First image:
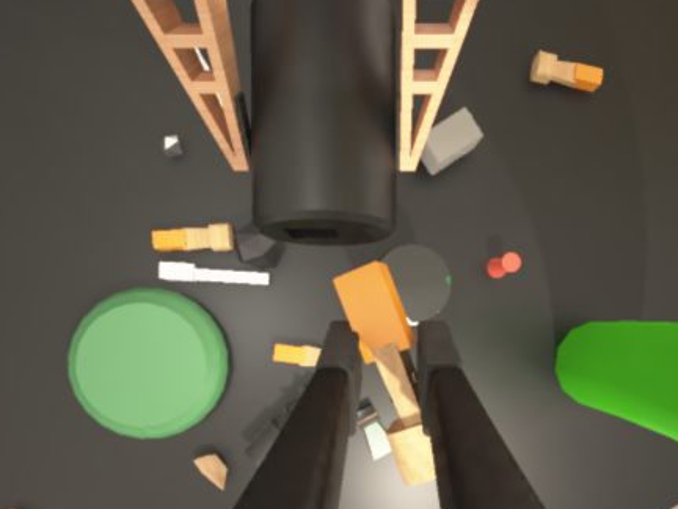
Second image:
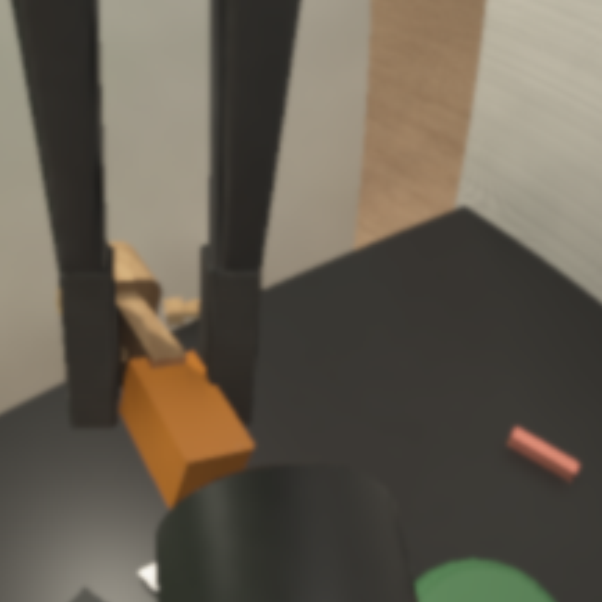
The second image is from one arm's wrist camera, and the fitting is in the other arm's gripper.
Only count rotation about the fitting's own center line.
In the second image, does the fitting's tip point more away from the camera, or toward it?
Toward
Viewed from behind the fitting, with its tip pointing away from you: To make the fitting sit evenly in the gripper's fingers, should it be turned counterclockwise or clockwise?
Clockwise
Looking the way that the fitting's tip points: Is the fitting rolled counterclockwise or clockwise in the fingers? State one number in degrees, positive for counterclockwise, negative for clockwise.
10.9
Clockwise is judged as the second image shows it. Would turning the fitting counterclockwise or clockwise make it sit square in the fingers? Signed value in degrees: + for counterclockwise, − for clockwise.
10.9
